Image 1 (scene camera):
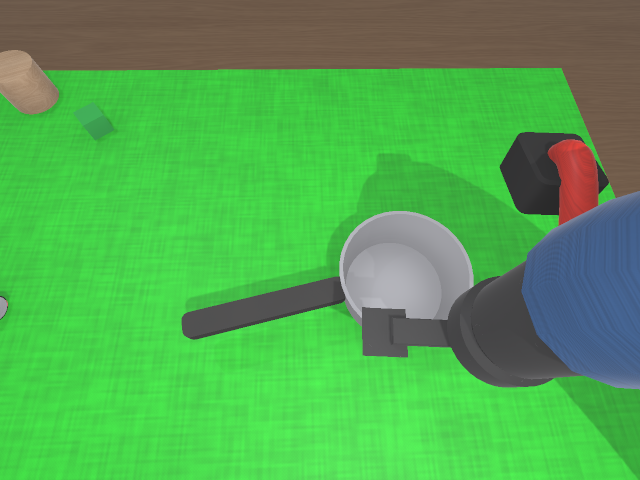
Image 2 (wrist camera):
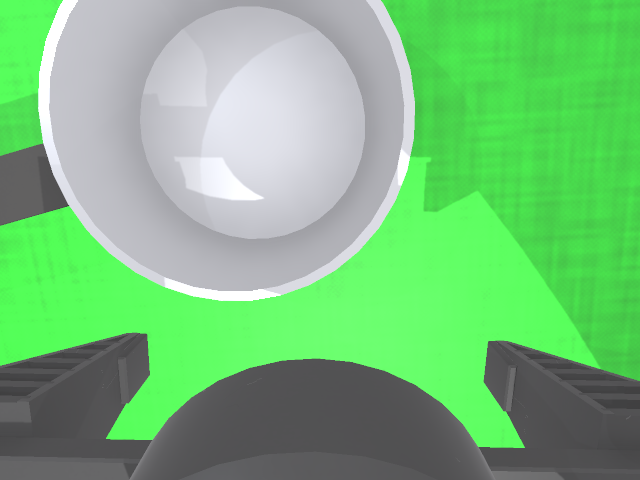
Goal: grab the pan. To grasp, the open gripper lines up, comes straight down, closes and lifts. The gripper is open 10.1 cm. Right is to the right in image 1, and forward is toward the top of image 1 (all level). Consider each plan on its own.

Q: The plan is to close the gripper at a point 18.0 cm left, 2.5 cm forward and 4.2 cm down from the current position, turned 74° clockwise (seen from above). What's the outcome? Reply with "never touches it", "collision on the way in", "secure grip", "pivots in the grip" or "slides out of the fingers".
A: pivots in the grip

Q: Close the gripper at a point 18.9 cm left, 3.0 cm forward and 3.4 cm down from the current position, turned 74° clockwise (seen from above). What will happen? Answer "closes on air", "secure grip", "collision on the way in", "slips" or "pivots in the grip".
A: pivots in the grip
